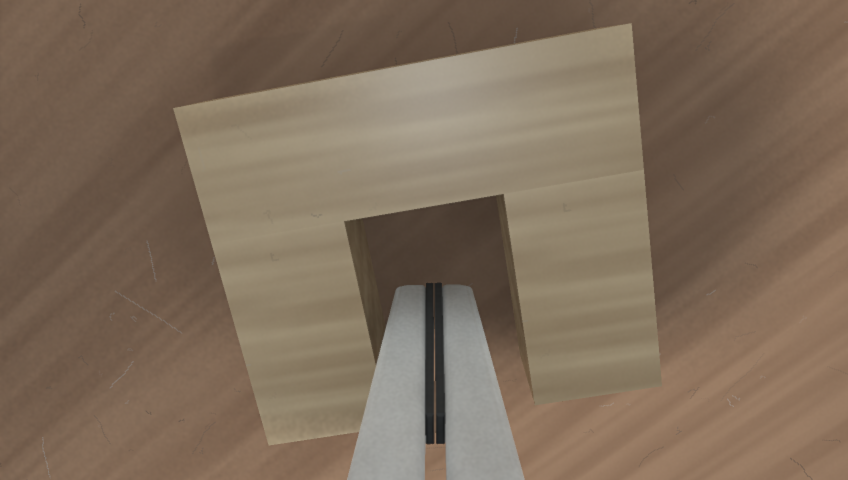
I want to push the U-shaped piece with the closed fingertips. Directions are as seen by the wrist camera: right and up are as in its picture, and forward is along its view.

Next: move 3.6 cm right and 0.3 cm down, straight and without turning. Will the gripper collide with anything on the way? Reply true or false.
true

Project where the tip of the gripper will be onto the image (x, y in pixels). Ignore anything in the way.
(594, 308)
